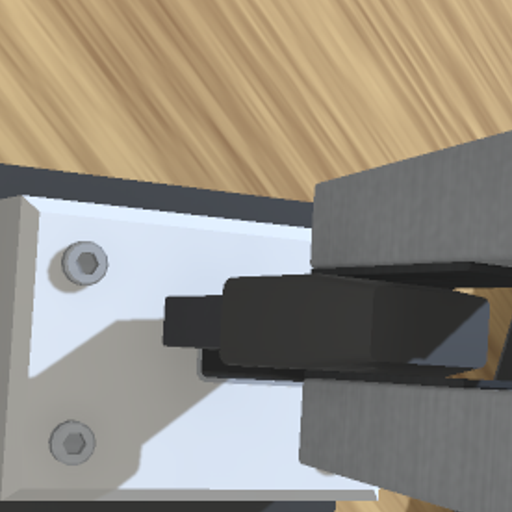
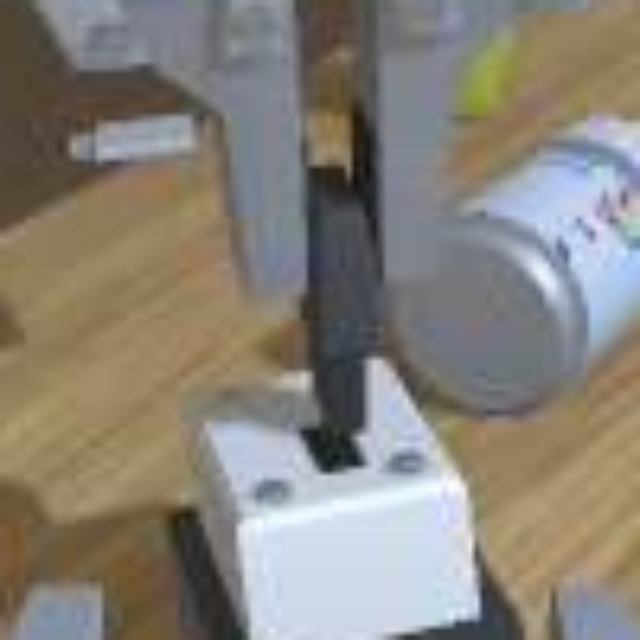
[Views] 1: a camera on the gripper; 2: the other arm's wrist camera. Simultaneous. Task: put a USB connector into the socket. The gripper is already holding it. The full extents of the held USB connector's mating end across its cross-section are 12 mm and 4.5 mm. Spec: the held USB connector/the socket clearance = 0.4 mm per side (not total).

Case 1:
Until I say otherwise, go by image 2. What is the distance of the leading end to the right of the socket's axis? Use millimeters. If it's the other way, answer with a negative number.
1.3
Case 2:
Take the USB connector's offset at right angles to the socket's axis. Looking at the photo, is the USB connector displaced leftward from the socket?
No
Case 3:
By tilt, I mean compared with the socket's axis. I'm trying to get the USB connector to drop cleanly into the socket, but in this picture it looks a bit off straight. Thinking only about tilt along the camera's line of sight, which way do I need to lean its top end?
Away from the camera
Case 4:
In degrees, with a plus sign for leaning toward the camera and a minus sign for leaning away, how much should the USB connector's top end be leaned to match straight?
-8°
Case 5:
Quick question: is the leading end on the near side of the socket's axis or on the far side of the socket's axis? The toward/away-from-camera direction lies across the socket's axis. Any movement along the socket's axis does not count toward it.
far side
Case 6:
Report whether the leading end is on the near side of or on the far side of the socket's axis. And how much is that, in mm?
far side, 6.0 mm
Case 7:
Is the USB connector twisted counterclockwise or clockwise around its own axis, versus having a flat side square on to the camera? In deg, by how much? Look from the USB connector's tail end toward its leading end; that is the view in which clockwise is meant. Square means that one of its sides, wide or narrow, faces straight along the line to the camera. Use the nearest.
Unclear from this view: somewhere between 4° counterclockwise and 34° counterclockwise. I'd look again from closer, or from another side.
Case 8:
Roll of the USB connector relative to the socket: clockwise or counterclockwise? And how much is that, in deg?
0°
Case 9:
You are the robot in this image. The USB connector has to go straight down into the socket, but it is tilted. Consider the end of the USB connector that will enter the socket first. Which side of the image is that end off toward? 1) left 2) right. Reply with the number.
1
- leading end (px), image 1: (219, 325)
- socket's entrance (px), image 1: (264, 352)
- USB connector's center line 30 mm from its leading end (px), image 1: (430, 328)
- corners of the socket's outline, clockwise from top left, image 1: (204, 320), (325, 329), (321, 383), (200, 377)
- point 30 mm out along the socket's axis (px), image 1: (427, 374)
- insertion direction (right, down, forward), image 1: [-0.49, -0.06, 0.87]
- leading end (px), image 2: (338, 409)
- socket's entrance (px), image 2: (332, 447)
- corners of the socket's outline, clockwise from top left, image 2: (299, 429), (341, 421), (366, 465), (322, 474)
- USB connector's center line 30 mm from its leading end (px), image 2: (329, 188)
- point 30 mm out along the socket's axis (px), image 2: (303, 210)
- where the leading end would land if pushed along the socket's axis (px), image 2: (340, 424)
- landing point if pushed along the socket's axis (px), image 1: (211, 324)
